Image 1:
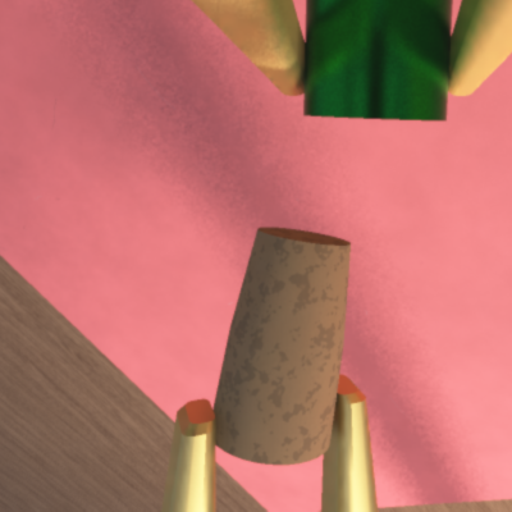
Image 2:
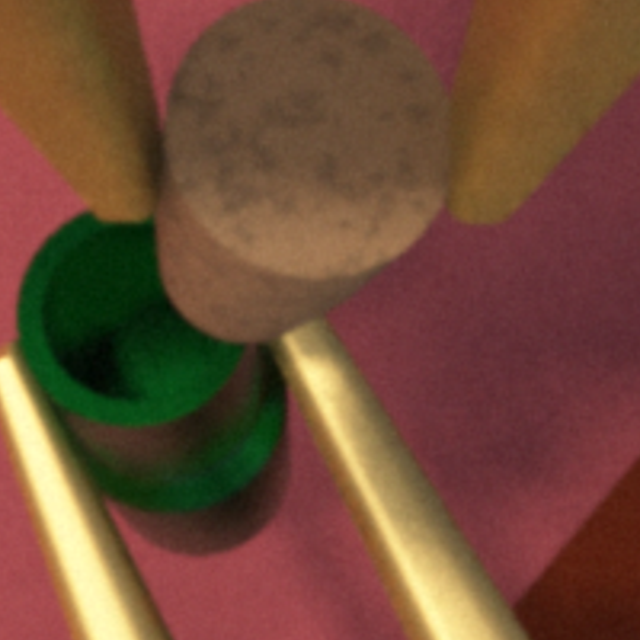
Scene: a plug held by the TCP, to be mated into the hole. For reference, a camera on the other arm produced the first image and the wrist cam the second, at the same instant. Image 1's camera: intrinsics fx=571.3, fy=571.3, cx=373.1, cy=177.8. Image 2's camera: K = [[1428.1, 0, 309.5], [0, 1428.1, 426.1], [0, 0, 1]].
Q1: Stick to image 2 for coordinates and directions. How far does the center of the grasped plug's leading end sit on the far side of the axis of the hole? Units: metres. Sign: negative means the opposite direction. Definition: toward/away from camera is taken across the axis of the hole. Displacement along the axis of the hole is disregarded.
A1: -0.0048

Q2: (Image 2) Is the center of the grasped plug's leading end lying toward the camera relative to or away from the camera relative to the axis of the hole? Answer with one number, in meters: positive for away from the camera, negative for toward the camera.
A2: -0.0048

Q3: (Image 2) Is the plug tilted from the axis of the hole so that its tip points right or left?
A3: left

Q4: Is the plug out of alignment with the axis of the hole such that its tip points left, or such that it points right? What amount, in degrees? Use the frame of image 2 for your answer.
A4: left, 8.8°

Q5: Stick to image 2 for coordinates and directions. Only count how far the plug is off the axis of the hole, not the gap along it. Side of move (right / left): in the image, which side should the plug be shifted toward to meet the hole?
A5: Left

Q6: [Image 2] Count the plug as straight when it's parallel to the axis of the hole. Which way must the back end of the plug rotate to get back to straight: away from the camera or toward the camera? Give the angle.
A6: Away from the camera, 5.4°

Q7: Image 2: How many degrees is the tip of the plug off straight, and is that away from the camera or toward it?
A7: 5.4°, away from the camera
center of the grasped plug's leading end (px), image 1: (304, 235)
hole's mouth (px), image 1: (375, 118)
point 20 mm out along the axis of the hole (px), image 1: (371, 209)
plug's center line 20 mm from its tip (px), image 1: (288, 330)
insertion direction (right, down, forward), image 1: [0.04, -0.99, -0.12]
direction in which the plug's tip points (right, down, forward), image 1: [0.17, -0.99, 0.00]
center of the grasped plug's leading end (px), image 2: (245, 258)
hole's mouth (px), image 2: (133, 311)
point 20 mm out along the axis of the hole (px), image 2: (114, 265)
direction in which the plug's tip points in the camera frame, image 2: [-0.18, 0.14, 0.97]
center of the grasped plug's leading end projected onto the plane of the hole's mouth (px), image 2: (253, 316)
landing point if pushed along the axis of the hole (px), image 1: (307, 116)

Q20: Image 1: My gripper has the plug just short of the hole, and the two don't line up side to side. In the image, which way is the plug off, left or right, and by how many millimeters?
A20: Left, 14.0 mm

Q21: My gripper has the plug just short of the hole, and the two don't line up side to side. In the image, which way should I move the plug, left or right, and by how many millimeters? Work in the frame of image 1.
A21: Right, 14.0 mm
